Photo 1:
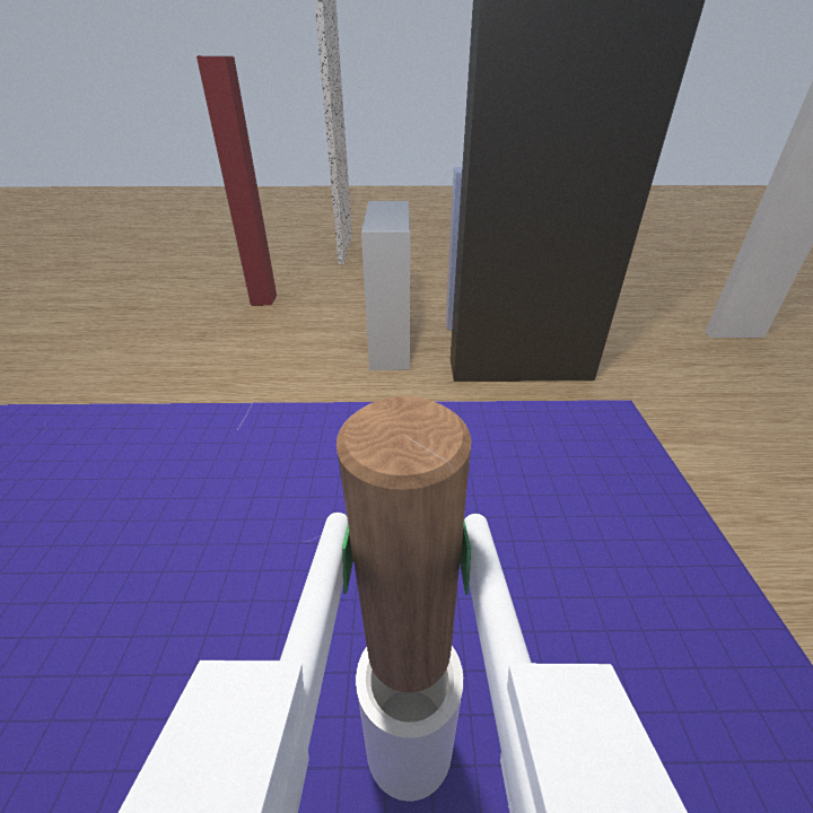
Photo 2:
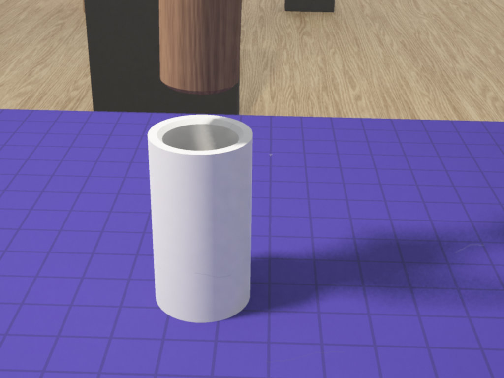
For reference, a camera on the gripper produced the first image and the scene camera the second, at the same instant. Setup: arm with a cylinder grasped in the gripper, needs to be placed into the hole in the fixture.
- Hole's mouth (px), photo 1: [409, 675]
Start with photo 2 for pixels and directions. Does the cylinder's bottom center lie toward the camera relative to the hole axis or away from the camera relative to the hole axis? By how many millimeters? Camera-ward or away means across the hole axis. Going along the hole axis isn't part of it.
0 mm
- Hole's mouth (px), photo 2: [200, 133]
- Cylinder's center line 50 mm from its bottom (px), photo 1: [407, 573]
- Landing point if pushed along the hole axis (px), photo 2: [200, 133]
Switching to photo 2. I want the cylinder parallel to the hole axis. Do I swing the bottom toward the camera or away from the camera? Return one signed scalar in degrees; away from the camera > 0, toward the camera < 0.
-1
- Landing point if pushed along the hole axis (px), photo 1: [409, 675]
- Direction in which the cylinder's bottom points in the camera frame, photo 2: [-0.04, 0.89, 0.46]
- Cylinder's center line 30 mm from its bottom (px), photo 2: [200, 6]
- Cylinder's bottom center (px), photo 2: [199, 82]
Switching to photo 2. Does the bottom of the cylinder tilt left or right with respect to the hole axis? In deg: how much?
Left, 1°
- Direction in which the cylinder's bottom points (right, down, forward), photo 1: [0.01, 0.79, 0.62]
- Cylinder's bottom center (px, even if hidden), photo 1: [409, 649]
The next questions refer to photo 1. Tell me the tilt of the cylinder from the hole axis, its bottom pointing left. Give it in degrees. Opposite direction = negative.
-1
